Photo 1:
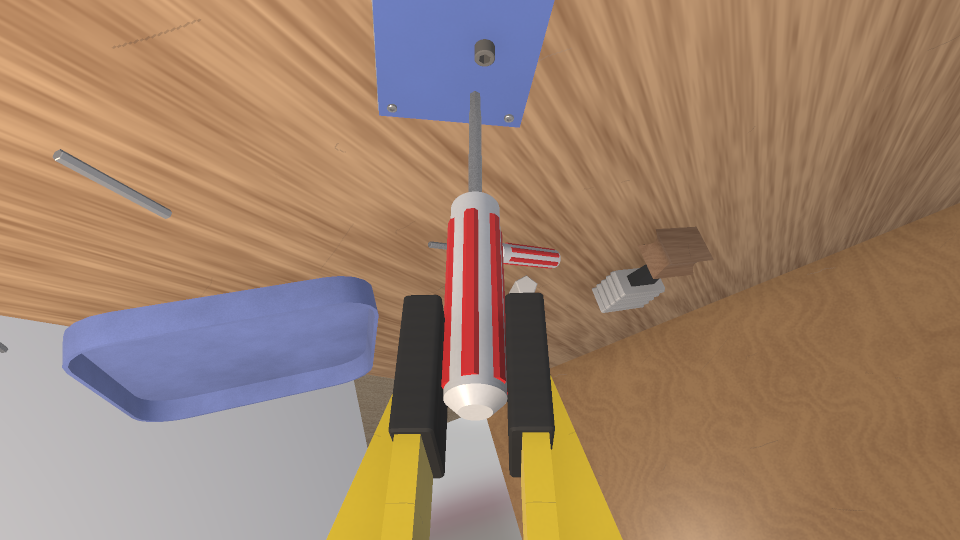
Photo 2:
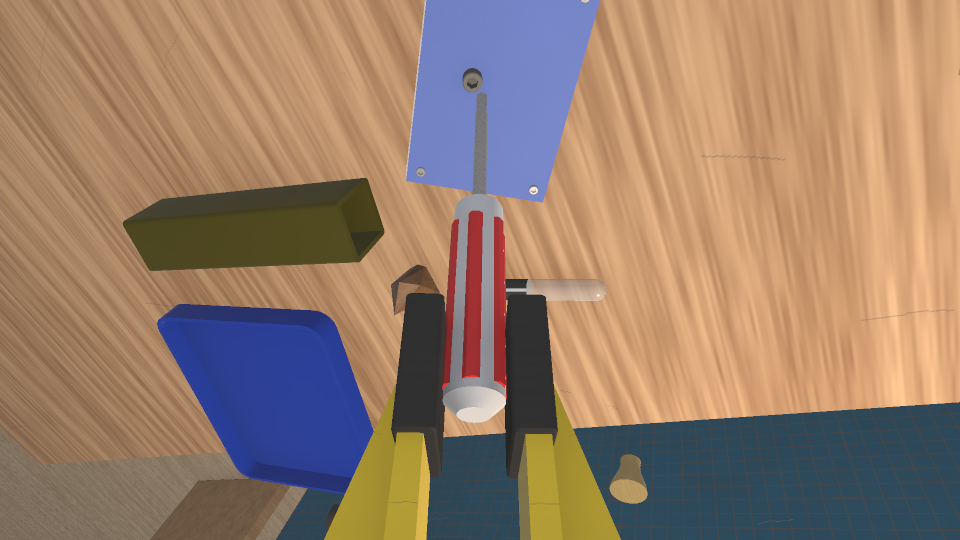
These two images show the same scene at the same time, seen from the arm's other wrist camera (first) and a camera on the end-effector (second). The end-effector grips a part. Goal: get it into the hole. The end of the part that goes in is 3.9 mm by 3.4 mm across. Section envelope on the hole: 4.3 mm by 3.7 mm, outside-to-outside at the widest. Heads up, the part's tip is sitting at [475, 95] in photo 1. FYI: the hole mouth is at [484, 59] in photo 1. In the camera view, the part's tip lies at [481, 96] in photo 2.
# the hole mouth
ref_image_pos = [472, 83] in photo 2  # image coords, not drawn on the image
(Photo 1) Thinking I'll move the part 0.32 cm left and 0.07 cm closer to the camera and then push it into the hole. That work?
Not yet. That move goes the wrong way. Tilt the part's back end 14° farther from the camera, pivoting on its tip. Twist it 9° clockwise, as seen from its back end. Move the part 0.32 cm right and 0.07 cm closer to the camera. Then guide it straight in.
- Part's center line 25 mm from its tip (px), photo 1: [475, 140]
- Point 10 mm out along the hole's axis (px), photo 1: [484, 80]
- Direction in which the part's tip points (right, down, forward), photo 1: [0.00, -0.76, 0.65]
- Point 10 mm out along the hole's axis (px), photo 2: [472, 92]
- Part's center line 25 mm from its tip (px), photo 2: [480, 142]
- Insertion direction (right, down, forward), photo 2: [0.00, -0.60, 0.80]
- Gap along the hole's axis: 1.62 cm
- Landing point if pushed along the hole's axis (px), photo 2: [481, 81]
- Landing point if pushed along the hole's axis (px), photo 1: [475, 60]
